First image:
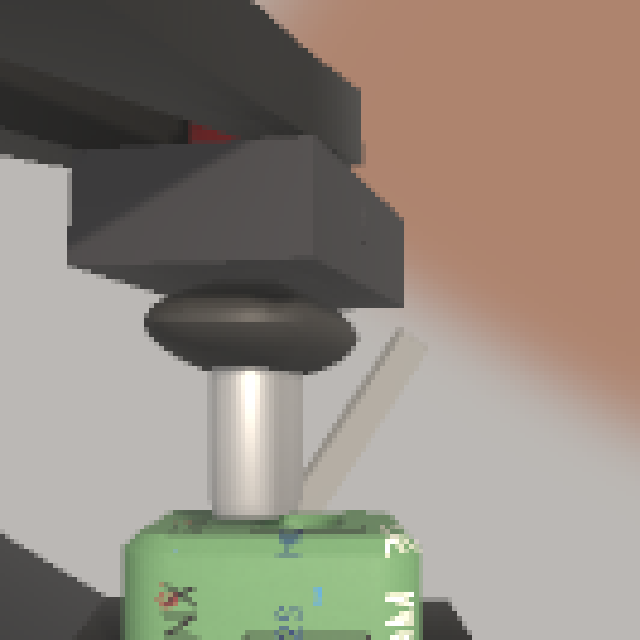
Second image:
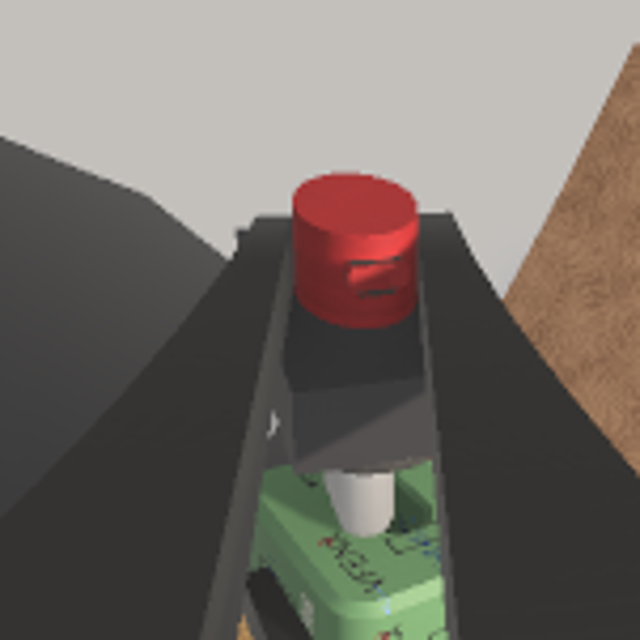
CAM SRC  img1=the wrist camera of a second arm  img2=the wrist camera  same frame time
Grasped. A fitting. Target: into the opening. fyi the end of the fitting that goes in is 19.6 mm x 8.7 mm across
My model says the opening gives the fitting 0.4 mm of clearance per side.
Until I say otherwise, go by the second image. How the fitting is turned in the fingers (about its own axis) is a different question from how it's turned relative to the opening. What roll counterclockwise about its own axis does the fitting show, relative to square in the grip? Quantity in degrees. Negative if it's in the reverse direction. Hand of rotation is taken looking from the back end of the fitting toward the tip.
15
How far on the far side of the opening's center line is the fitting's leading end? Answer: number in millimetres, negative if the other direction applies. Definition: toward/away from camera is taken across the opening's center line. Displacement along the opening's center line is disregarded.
-3.7
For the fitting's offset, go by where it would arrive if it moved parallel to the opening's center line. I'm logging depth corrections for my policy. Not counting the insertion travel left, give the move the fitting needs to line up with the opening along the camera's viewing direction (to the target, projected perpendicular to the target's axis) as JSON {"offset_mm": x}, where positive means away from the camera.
{"offset_mm": 3.7}
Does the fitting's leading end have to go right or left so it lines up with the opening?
Right
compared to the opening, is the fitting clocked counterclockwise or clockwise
clockwise
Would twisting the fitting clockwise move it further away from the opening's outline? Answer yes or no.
Yes
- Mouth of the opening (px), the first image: (298, 520)
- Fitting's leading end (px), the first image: (257, 513)
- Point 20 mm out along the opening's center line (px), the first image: (299, 366)
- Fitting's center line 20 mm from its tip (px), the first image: (258, 358)
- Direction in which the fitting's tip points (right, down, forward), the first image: [0.00, 0.97, -0.26]
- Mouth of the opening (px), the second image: (380, 495)
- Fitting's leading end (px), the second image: (357, 504)
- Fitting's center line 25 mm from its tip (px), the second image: (356, 384)
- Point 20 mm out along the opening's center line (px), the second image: (381, 402)
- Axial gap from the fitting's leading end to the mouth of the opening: 1.0 mm
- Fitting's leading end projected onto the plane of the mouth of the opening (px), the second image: (357, 508)
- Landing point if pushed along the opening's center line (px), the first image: (257, 520)
